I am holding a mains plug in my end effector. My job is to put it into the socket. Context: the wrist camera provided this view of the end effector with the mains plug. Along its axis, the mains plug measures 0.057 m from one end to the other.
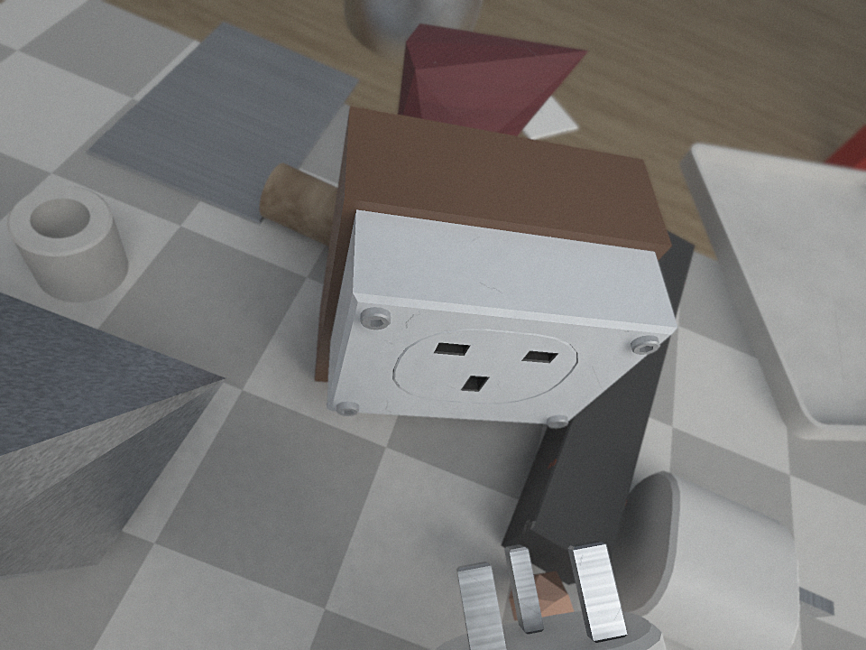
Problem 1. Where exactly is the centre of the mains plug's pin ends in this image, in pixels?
[521, 549]
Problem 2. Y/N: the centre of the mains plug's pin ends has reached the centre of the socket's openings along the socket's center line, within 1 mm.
no
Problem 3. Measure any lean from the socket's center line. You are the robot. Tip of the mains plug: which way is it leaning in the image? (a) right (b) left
b
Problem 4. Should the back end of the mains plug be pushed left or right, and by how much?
Left, 5°
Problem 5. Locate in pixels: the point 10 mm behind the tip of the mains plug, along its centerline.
[531, 602]
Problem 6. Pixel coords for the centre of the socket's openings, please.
[483, 371]
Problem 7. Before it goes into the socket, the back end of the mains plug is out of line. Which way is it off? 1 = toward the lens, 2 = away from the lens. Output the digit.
2
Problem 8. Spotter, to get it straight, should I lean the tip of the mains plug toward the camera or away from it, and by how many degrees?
Away from the camera, 15°
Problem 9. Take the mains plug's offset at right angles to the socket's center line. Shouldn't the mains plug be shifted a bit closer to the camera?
No
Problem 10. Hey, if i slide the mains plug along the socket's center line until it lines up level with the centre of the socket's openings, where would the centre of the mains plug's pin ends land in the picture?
[500, 364]
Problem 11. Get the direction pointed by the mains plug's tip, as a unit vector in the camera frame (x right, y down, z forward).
[-0.17, -0.94, 0.29]
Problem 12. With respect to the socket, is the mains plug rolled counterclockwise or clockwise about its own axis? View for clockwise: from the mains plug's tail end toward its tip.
counterclockwise
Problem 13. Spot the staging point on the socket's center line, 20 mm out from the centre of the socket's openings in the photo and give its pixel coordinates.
[491, 448]
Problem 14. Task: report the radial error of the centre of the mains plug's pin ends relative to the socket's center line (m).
0.005
